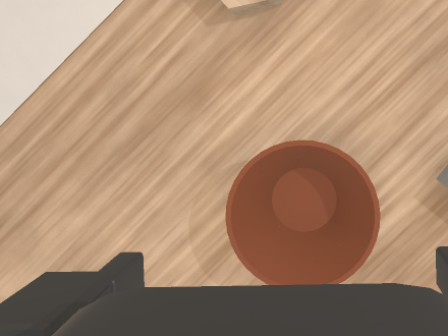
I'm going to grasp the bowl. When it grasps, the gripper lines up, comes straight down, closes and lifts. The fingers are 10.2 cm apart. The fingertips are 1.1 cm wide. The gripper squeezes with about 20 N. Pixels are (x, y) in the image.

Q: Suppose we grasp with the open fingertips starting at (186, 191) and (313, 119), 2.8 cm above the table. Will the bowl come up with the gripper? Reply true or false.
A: false
